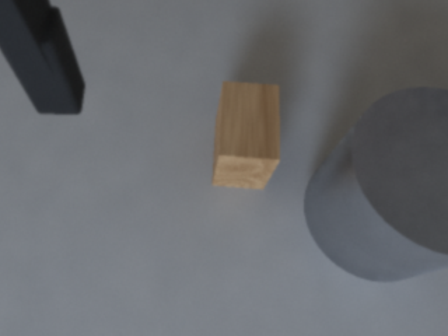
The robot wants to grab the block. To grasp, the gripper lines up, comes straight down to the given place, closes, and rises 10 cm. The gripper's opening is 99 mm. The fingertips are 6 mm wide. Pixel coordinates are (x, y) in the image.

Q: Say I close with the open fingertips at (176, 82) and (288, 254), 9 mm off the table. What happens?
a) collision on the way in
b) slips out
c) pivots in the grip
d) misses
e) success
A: b
